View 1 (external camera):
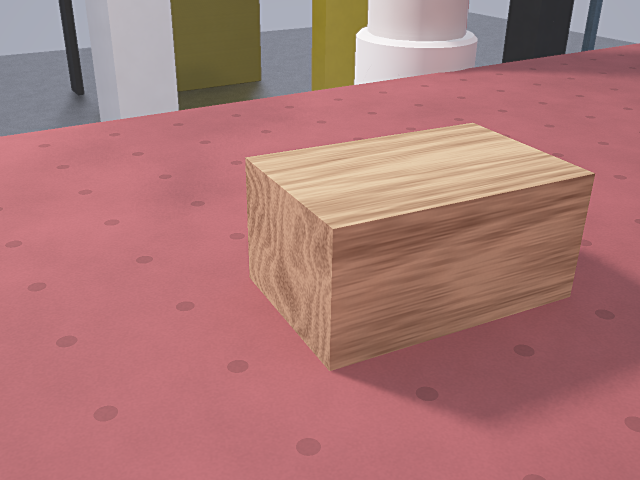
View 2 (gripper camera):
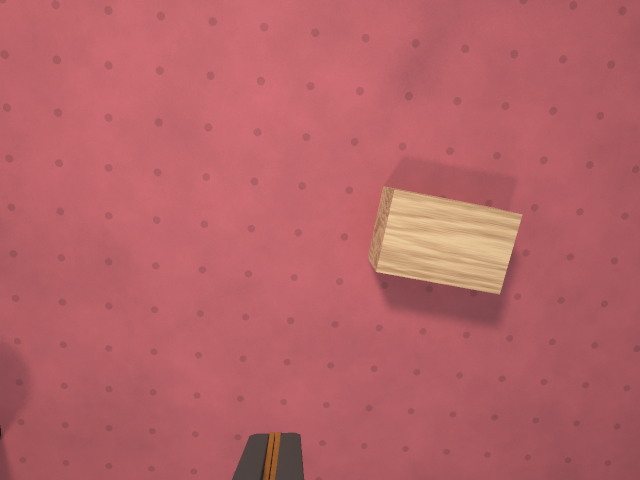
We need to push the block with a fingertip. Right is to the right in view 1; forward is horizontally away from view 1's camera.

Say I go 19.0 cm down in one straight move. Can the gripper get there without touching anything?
Yes.
